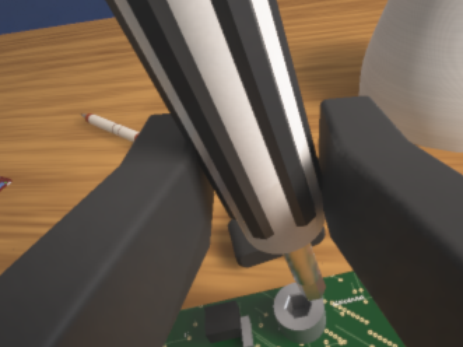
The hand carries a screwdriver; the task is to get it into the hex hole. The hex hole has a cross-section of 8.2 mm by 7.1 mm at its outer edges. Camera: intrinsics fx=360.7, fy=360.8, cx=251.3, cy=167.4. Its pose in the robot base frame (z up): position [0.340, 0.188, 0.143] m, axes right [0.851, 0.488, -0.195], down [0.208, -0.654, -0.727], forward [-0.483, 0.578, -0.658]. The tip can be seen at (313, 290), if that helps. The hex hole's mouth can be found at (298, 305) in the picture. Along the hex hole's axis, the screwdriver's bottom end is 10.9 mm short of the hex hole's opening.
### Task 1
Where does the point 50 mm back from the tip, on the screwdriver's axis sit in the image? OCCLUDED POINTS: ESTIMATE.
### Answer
(265, 172)

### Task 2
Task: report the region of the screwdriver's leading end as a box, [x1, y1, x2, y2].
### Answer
[303, 280, 323, 299]

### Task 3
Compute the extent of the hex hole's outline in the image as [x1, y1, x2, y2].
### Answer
[286, 293, 310, 317]

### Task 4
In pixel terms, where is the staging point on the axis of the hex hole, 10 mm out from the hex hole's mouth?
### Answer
(294, 289)

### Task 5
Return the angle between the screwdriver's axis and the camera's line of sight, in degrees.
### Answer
28°

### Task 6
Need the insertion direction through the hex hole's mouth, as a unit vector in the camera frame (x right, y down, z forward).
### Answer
[0.20, 0.73, 0.66]

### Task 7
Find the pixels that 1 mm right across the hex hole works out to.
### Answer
3.2

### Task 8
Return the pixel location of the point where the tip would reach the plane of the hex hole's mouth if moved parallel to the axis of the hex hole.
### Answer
(316, 307)

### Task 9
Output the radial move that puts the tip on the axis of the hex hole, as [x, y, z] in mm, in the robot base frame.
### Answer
[-5.4, -1.5, 0.0]

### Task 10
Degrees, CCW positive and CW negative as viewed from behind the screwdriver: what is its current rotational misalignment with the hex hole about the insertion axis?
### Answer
-6°

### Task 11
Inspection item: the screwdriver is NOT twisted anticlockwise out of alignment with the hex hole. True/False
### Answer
True

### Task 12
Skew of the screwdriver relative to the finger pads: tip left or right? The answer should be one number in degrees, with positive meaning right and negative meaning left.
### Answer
13

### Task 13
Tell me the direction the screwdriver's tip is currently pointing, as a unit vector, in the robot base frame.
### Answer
[0.09, 0.07, -0.99]

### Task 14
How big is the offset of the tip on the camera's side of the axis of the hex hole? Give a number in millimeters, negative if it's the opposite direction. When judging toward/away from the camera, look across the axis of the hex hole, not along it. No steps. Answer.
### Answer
2

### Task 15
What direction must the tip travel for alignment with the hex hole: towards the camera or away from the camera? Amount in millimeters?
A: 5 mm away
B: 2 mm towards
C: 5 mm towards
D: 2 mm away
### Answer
D

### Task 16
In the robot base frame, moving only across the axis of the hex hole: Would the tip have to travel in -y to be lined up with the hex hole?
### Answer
yes

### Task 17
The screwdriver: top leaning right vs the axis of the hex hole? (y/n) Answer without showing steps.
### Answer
no

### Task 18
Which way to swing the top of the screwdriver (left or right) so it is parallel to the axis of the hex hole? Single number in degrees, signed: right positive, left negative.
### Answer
7
